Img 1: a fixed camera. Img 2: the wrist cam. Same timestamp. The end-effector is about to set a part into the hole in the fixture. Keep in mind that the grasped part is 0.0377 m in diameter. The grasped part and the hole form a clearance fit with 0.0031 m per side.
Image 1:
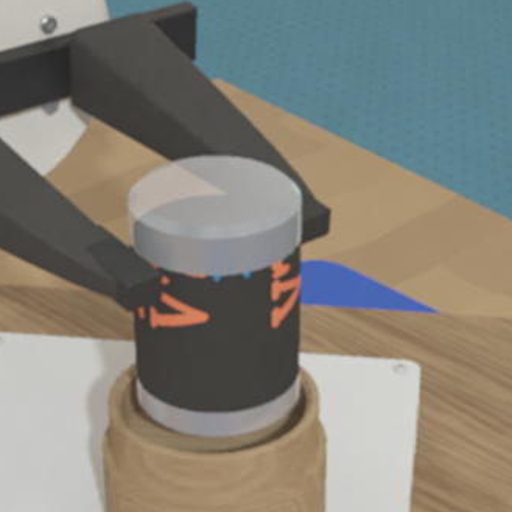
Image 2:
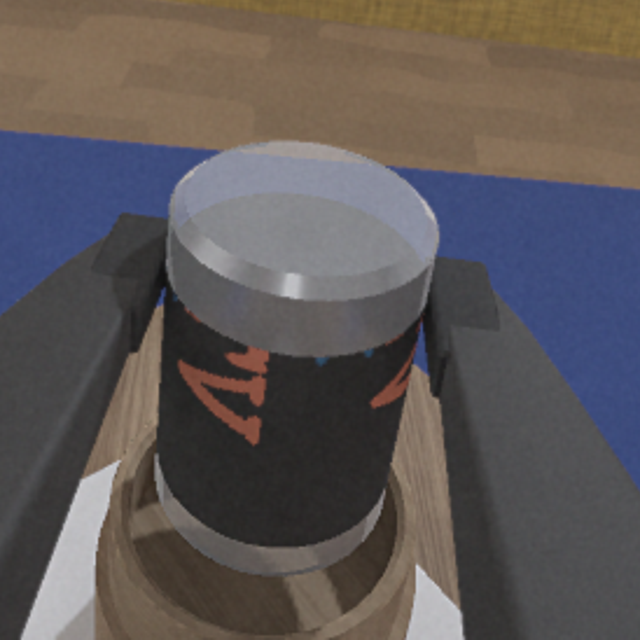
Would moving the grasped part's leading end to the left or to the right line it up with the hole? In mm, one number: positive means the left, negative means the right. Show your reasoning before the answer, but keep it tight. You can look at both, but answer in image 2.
Leading end at [269, 476], hole at [264, 494]
Gap along the axis ≈ 1.4 mm
Pushed straight in, it lands at [268, 482]
Its miss has a component of 2.7 px to the right
Scale that way ≈ 6.07 px/mm
Offset = 2.7 / 6.07 = 0.4 mm
So: 0.4
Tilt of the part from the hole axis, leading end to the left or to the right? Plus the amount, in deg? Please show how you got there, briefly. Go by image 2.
Leading end at [269, 476]
50 mm back along its center line: [303, 223]
If it were straight, that would be at [302, 223]
The difference has a component of 0.5 px to the right
At about 7.1 px/mm, that's 0.5 / 7.1 = 0.1 mm
Its top leans asin(0.1 / 50) = 0° that way
So: 0°
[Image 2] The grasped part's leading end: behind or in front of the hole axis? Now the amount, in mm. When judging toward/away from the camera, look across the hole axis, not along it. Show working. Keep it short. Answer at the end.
Image 2: leading end at [269, 476], hole at [264, 494]
Image 1: leading end at [218, 396], hole at [214, 396]
Let g be the gap along the axis, d the offset away from image 2's camera, and s the offset to the right in image 2
s ≈ 0.4 mm
In image 2 it looks 2.8 mm out along the axis: 0.64 g + 0.77 d = 2.8
In image 1 it looks 0.0 mm out along the axis: 0.83 g - 0.45 d - 0.33 s = 0.0
Solving: g = 1.5 mm, d = 2.4 mm
So: 2.4 mm behind
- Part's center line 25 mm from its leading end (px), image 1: [216, 304]
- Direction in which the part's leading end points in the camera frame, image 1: [-0.01, 0.86, 0.51]
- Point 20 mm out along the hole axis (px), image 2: [276, 402]
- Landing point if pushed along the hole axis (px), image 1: [218, 401]
